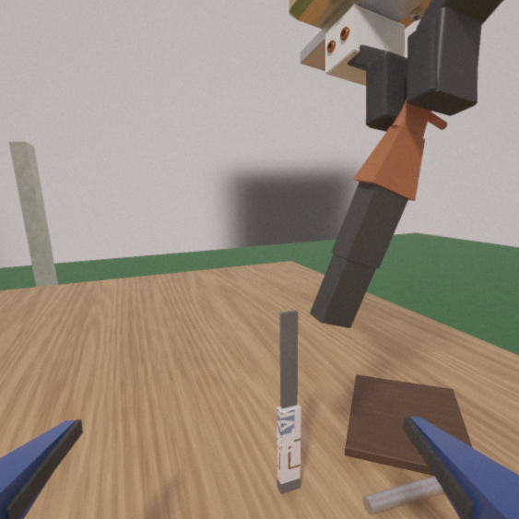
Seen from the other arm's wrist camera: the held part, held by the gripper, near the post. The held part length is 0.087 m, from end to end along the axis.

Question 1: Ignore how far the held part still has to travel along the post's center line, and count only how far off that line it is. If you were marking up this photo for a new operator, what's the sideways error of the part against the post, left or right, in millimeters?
Right, 16.5 mm

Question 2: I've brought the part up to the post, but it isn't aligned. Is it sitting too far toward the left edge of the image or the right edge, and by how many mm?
The right edge, 16.5 mm

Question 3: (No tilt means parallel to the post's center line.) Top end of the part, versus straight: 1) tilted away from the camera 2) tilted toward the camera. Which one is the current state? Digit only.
1

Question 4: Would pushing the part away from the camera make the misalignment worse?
No

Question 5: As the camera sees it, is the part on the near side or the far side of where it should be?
the near side

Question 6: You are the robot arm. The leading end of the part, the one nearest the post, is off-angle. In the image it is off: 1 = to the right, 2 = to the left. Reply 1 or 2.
2
